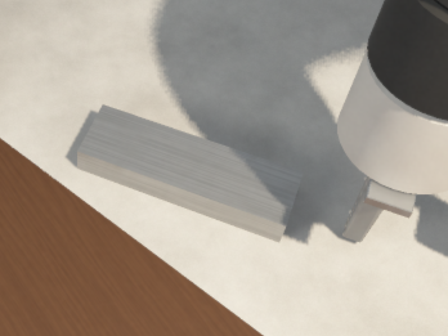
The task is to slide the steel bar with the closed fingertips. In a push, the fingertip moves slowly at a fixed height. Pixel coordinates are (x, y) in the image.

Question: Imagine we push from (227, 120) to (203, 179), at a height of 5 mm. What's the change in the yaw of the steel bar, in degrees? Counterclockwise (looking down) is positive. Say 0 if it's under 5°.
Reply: -18
